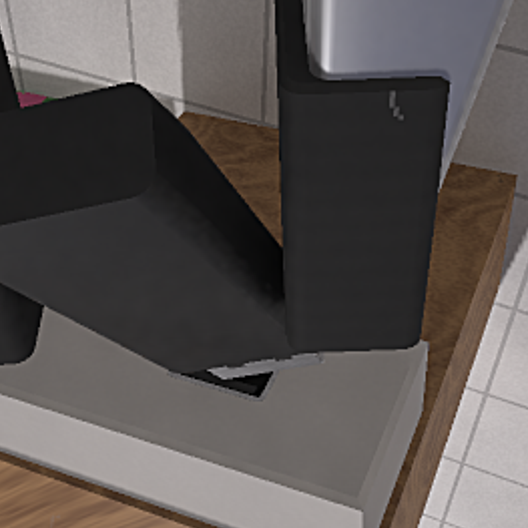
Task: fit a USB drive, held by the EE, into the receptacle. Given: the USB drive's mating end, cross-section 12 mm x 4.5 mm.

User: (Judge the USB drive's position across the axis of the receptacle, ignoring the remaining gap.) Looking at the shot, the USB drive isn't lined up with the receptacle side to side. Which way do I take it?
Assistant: Left
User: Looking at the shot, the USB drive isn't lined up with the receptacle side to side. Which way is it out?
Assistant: Right
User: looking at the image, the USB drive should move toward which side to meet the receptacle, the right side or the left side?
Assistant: the left side
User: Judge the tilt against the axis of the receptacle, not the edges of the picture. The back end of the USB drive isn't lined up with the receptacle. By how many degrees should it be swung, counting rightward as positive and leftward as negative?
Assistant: +15.2°
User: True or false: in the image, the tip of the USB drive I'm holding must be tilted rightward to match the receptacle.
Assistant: False
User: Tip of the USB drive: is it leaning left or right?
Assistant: Right.
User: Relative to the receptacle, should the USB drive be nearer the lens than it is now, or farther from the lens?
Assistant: Farther
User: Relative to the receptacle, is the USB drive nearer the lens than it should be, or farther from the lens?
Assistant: Nearer
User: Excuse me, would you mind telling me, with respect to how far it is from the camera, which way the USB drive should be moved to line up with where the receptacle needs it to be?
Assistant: Farther from the camera
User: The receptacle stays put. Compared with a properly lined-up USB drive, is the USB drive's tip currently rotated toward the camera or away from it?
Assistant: The tip is rotated 27.9° away from the camera.
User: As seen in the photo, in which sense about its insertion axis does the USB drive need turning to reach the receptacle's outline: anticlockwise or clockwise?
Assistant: clockwise
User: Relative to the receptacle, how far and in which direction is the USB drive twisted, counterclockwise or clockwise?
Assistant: It's twisted 23.9° counterclockwise.
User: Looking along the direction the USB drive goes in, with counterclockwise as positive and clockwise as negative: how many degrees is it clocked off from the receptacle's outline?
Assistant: 23.9°
